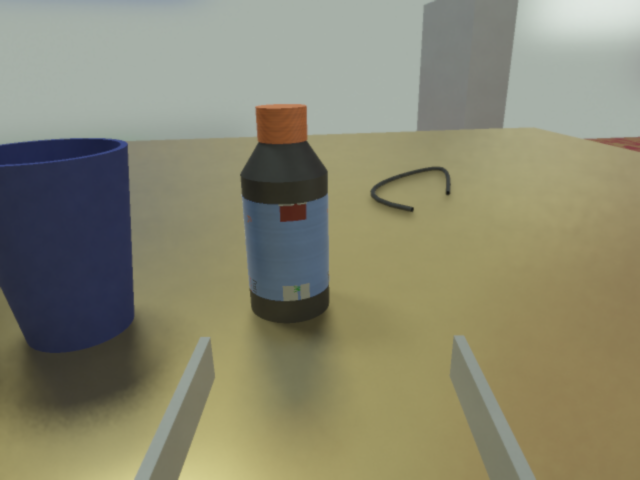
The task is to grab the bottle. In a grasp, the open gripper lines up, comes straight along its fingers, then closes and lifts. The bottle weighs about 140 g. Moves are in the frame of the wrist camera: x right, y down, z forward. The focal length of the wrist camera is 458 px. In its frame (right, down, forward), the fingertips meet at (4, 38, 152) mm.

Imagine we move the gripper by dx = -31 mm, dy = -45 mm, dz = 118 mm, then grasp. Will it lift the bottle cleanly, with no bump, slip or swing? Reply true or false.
true

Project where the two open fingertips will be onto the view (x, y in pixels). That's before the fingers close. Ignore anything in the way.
(207, 228) and (341, 227)
